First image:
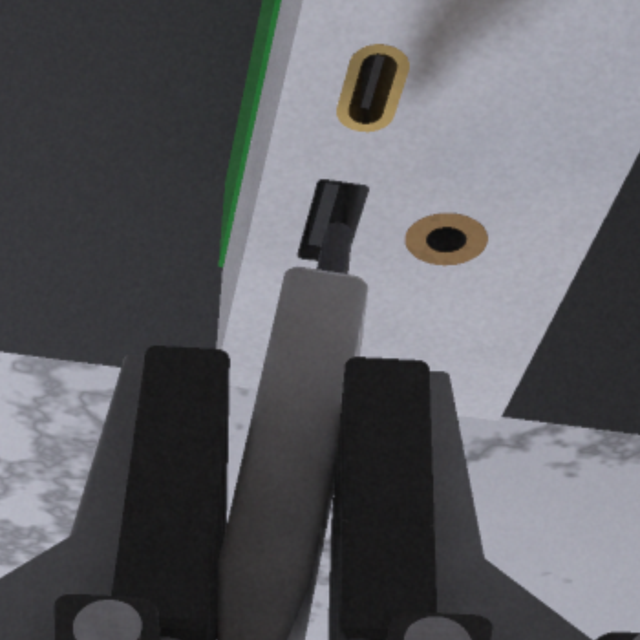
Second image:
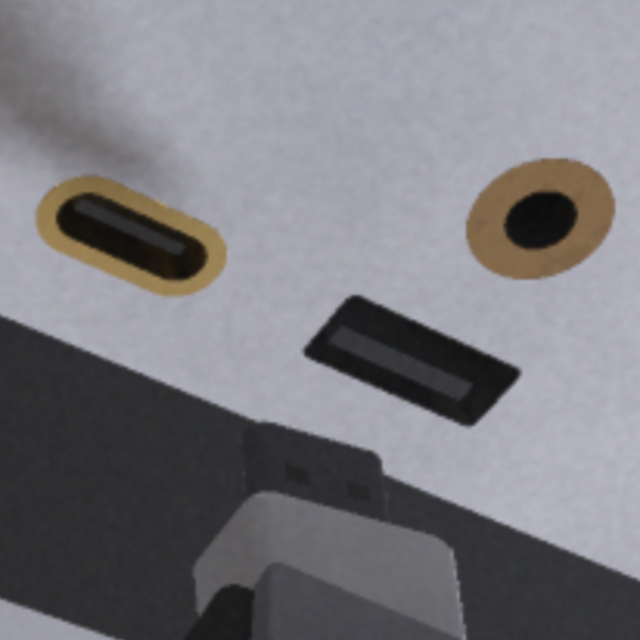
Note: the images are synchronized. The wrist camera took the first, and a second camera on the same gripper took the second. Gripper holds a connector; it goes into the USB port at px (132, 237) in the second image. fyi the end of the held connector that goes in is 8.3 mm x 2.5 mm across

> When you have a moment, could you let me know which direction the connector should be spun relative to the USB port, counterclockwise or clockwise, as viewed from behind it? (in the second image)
Clockwise
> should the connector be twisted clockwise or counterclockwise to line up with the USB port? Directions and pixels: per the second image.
clockwise
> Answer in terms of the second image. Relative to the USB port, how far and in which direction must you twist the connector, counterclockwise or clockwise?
Twist it 8° clockwise.
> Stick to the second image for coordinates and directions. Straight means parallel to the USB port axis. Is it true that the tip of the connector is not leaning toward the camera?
No
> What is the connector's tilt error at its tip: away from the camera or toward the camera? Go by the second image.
The tip is off by 6° toward the camera.
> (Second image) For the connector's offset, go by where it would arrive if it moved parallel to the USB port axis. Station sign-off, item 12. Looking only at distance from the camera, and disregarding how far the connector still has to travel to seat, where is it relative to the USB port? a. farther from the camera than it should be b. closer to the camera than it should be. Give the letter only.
a
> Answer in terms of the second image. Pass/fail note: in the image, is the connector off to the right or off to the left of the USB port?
Off to the right
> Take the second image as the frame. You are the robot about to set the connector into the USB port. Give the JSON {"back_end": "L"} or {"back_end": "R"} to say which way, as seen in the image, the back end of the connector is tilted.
{"back_end": "L"}
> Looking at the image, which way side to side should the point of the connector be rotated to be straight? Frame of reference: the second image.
Left
